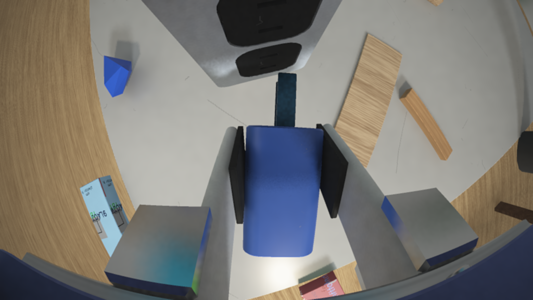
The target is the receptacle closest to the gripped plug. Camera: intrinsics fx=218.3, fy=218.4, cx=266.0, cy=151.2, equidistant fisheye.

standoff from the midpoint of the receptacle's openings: 8.6 mm
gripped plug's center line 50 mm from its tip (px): (279, 211)
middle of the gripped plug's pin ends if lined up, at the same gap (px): (274, 82)
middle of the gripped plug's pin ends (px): (285, 78)
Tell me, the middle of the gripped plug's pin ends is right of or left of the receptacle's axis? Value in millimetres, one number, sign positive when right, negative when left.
4.6
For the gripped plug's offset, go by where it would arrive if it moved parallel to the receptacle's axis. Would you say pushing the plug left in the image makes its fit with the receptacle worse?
No
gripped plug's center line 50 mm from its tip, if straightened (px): (316, 206)
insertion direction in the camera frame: [-0.24, -0.97, -0.06]
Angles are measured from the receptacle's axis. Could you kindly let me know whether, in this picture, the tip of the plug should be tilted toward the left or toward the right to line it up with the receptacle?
The tip should be tilted toward the left.
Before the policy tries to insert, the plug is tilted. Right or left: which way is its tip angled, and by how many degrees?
Right, 17 degrees
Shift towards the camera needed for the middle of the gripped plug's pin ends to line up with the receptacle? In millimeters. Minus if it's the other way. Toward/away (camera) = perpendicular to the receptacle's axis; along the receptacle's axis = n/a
-2.1
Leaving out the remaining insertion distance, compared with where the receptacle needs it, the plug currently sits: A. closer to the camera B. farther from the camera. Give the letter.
A
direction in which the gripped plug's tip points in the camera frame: [0.05, -1.00, -0.06]
